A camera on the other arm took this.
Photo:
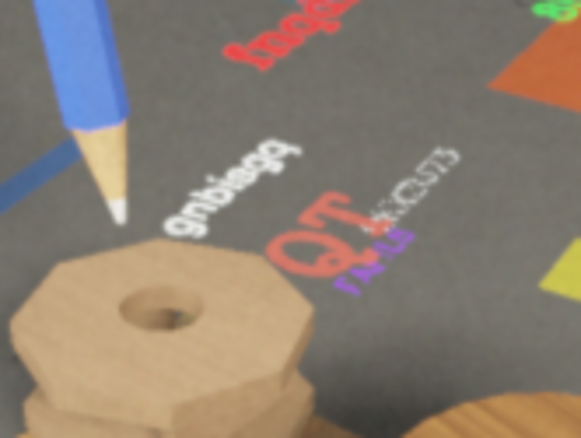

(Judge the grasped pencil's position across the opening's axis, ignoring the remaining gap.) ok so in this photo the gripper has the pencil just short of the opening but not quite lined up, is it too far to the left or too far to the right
too far to the left

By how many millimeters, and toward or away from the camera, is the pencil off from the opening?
7.5 mm toward the camera.

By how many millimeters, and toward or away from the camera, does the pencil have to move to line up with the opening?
7.5 mm away from the camera.

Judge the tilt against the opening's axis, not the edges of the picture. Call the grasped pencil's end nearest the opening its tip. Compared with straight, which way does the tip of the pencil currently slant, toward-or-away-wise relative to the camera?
Toward the camera

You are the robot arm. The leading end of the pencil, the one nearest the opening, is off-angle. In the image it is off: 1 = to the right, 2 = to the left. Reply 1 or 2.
1

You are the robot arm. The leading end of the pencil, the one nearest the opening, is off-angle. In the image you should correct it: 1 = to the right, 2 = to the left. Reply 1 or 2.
2

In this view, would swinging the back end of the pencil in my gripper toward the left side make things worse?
Yes
